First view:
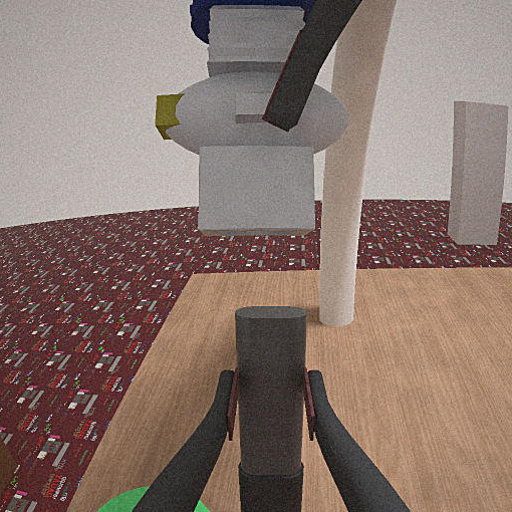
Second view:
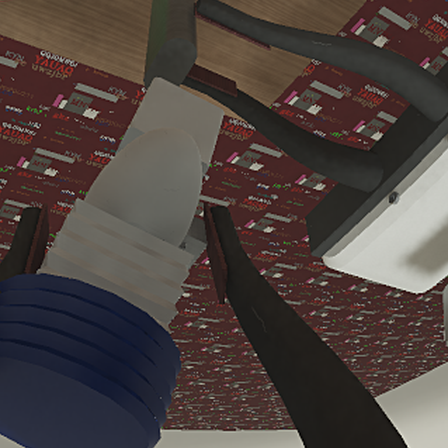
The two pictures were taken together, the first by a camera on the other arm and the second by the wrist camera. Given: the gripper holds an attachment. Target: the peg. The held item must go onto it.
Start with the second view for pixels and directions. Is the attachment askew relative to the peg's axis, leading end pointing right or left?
Right
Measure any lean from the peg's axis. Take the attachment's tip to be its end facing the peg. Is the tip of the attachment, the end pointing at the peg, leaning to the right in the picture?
Yes
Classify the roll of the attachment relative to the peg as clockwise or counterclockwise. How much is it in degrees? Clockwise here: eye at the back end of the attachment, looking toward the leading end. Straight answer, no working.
4° counterclockwise
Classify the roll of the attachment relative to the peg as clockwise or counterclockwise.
Counterclockwise
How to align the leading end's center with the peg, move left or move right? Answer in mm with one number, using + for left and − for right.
0
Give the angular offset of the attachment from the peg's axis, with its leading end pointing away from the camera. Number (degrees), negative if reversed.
5
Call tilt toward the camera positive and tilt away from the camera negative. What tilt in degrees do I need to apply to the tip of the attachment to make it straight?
+5°
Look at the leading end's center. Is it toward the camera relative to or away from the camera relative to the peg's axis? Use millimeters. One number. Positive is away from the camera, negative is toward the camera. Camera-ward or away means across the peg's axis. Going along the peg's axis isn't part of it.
5
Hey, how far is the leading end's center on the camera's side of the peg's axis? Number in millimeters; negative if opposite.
-5
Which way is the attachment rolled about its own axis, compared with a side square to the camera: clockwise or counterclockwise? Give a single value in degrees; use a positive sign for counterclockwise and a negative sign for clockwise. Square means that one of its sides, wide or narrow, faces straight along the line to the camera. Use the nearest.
-5
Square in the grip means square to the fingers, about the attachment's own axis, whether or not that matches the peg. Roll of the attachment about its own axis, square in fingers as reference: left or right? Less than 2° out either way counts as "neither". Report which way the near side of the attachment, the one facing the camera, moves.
Right
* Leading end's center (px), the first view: (256, 232)
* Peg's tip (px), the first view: (271, 311)
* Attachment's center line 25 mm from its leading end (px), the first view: (255, 146)
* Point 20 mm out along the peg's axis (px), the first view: (271, 244)
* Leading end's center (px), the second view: (167, 135)
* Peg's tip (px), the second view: (169, 68)
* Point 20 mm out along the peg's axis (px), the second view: (167, 112)
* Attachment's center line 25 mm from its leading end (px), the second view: (141, 198)
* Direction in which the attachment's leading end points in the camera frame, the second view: [0.27, -0.52, 0.81]
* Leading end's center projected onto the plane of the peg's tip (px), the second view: (170, 81)
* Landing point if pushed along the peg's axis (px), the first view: (256, 314)
